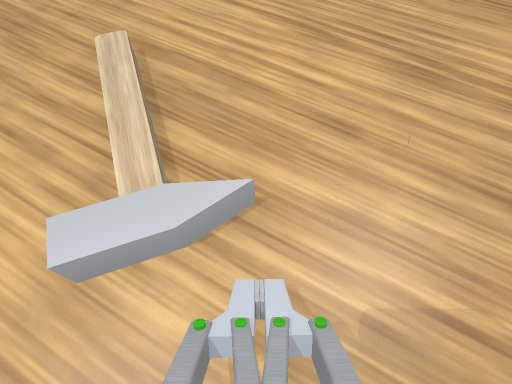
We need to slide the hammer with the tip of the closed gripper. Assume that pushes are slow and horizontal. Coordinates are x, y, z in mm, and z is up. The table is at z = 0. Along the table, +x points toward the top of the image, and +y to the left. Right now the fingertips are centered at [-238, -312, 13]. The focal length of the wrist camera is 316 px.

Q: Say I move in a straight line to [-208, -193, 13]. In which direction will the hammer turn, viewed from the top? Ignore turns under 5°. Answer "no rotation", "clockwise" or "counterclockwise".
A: clockwise

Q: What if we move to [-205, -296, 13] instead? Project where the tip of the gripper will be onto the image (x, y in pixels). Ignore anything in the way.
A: [228, 223]

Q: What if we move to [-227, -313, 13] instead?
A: [260, 266]

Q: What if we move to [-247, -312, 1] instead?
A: [261, 312]

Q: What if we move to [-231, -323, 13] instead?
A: [283, 273]

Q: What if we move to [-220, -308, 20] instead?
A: [251, 246]
